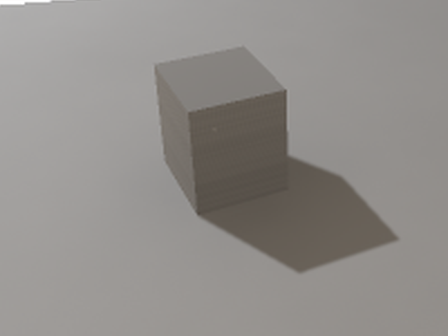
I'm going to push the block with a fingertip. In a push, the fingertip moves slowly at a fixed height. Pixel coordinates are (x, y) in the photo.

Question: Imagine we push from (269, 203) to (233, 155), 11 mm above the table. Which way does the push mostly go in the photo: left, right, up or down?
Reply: up

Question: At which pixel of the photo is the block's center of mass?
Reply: (221, 127)

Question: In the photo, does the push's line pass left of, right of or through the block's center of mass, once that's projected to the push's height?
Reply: Through it

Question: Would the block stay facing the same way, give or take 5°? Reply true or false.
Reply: true
